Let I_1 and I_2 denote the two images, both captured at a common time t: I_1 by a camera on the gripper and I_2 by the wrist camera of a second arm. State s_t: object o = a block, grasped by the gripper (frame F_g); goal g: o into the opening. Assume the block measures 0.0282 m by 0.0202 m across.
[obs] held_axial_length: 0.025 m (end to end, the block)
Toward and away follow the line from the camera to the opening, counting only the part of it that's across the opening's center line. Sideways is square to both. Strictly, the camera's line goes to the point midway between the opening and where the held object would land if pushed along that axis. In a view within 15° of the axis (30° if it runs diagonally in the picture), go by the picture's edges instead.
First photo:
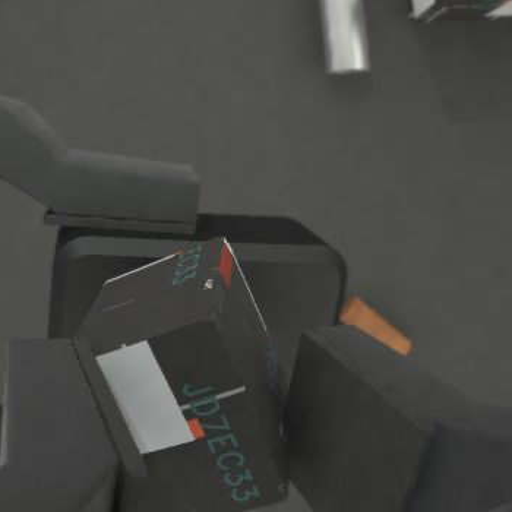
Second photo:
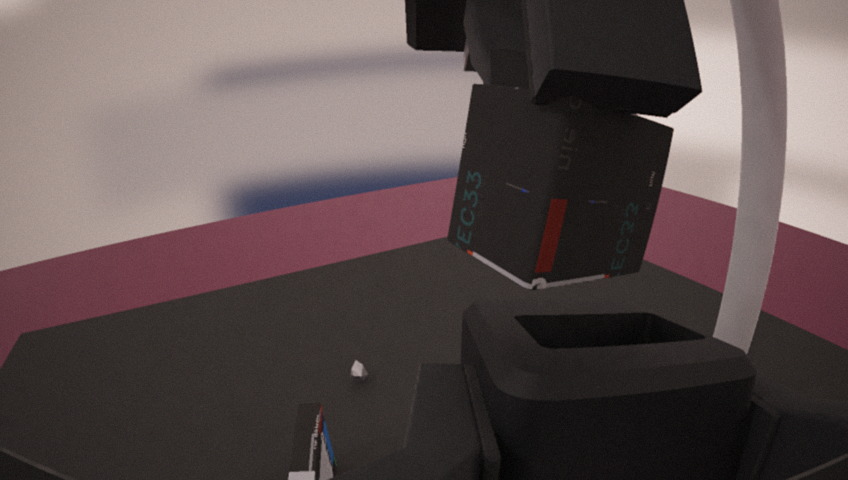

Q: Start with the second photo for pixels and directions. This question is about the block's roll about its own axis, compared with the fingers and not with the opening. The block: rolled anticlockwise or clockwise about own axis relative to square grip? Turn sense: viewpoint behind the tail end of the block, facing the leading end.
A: anticlockwise
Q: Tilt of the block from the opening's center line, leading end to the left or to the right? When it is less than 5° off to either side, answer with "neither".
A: left
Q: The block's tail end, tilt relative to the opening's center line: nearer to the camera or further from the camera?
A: nearer
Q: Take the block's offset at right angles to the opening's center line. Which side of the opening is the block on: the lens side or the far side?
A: the lens side
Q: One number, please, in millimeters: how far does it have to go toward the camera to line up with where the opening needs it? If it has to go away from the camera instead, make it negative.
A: -4 mm
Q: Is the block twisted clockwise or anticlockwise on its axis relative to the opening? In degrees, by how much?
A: 30.8° anticlockwise
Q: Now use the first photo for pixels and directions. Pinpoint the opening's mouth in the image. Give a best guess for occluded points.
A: (179, 371)
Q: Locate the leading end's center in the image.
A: (198, 338)
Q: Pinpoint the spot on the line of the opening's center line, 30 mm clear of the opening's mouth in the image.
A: (206, 470)
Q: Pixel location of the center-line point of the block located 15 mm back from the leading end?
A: (186, 393)
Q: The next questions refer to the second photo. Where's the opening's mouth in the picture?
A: (607, 327)
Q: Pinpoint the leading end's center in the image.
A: (548, 256)
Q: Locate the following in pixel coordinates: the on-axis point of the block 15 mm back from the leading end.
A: (568, 166)
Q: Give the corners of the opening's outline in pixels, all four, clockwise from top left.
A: (511, 315), (649, 312), (710, 338), (543, 349)
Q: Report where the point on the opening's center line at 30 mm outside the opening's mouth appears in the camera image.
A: (614, 153)
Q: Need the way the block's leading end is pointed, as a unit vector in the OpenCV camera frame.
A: [-0.15, 0.95, 0.29]
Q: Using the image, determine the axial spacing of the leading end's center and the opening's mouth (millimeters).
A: 12
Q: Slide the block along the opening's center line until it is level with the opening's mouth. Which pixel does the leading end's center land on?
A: (543, 329)
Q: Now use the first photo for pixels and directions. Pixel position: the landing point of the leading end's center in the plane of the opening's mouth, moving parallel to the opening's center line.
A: (187, 309)
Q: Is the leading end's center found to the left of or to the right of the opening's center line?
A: right
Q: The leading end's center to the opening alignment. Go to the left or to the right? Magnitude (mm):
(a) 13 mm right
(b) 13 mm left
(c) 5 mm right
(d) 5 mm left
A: d
